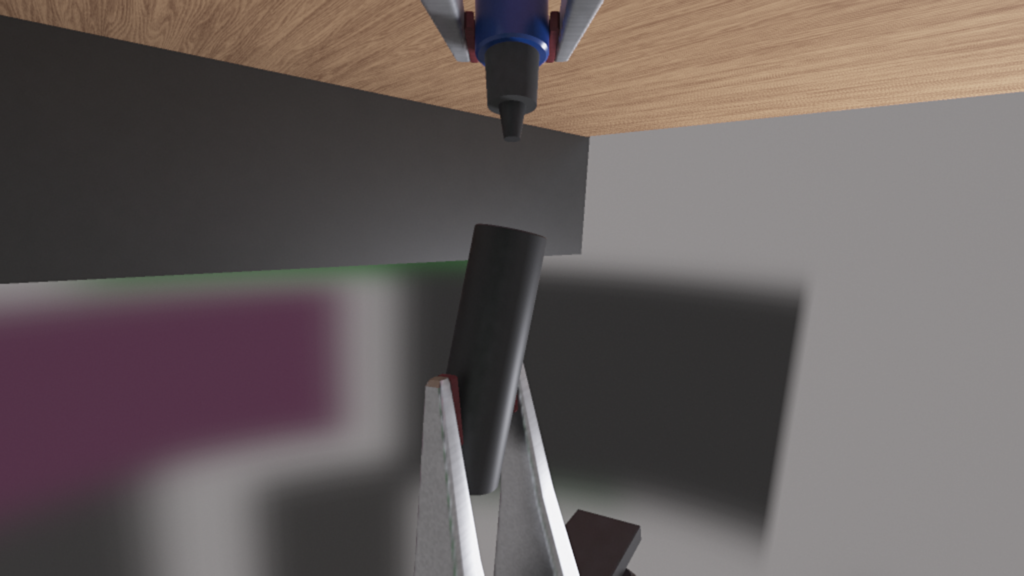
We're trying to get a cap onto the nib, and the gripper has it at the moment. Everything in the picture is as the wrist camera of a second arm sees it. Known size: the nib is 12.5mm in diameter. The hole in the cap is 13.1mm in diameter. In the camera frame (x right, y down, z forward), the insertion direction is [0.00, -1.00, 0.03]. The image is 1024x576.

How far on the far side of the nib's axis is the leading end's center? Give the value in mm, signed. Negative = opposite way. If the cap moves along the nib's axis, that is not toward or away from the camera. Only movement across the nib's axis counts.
+0.1

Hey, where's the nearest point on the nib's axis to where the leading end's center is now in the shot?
(512, 231)

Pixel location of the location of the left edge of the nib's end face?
(503, 139)

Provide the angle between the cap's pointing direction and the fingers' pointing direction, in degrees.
16.1

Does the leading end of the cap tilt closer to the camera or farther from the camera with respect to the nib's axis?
Closer

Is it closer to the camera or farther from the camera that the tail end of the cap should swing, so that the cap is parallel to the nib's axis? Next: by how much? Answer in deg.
3.5° closer

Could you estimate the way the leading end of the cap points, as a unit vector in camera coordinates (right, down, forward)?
[0.19, -0.98, -0.03]

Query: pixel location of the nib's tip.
(512, 139)

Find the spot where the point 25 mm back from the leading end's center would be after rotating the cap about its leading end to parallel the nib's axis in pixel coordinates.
(511, 343)

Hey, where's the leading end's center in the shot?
(511, 231)

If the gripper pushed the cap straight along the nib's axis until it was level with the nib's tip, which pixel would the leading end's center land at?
(511, 139)

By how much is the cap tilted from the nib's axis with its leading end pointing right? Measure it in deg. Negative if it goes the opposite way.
+11.2

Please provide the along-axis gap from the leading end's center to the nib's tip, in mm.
20.9
